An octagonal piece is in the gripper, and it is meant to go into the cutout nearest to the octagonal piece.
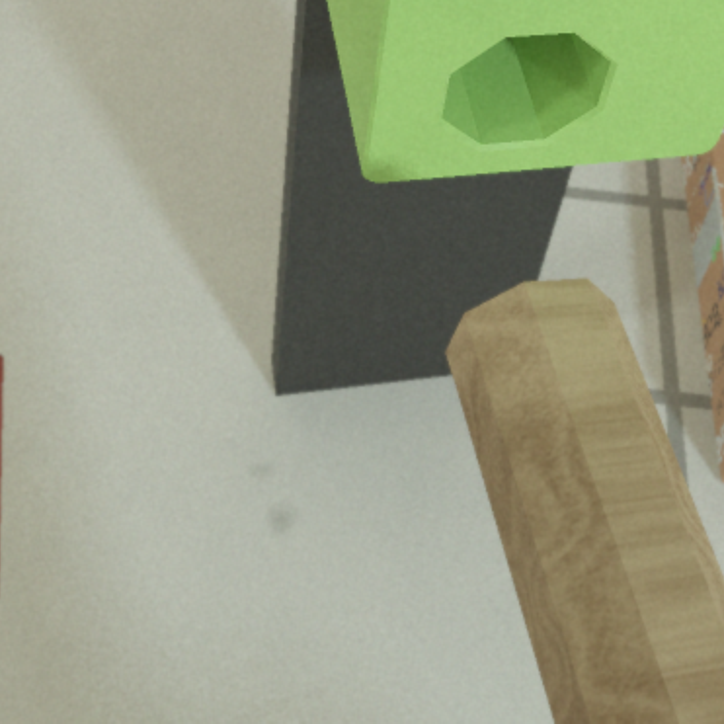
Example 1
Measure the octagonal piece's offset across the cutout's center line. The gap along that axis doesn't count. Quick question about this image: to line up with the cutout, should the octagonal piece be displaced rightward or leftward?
It should be displaced rightward.
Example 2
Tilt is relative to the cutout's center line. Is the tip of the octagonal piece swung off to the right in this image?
No.
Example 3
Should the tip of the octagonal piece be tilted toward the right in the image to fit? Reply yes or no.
yes
